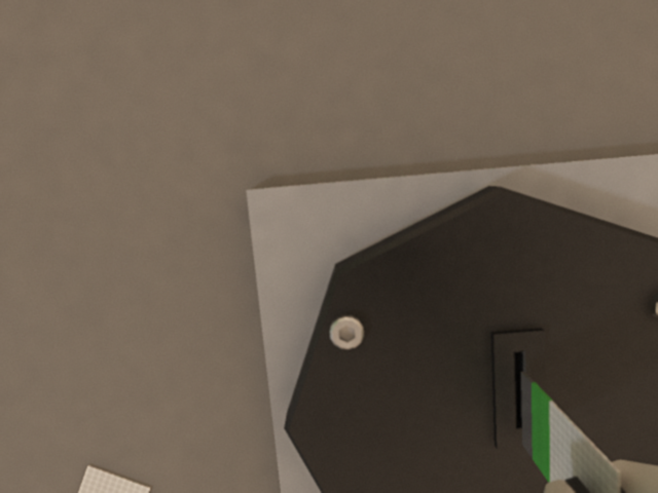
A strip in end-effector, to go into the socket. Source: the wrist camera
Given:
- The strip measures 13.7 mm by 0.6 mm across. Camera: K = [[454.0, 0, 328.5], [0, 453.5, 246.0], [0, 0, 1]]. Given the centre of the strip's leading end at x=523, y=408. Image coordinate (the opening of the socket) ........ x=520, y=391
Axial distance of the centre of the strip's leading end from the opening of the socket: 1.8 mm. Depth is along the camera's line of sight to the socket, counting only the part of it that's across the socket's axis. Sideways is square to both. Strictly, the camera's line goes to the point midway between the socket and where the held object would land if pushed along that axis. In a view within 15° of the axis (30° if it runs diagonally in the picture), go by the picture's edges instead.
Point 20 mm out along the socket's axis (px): x=582, y=463

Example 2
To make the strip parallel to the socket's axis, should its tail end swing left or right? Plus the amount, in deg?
0°
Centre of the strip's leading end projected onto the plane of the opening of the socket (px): x=519, y=403

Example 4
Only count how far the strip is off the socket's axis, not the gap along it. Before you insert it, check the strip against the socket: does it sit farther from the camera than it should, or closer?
Farther
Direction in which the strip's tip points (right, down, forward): [0.01, -0.16, 0.99]
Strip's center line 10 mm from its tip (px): x=551, y=442
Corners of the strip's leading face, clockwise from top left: x=521, y=371, x=524, y=371, x=525, y=444, x=522, y=444
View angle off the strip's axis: 36°

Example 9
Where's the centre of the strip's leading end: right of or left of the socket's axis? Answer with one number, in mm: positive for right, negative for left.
-1.5
